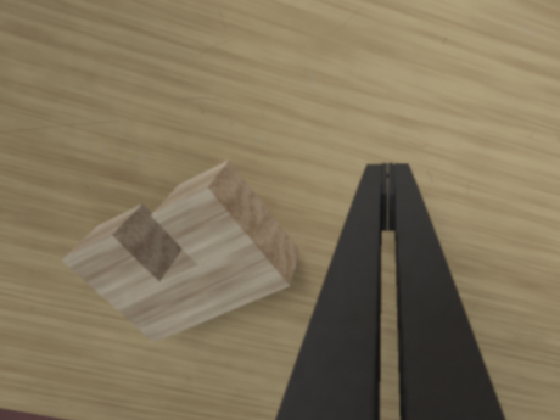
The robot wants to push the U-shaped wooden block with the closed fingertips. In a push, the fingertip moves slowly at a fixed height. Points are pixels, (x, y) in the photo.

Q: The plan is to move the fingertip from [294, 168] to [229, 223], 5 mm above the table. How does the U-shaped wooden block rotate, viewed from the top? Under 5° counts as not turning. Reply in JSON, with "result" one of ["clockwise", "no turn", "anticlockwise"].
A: {"result": "no turn"}
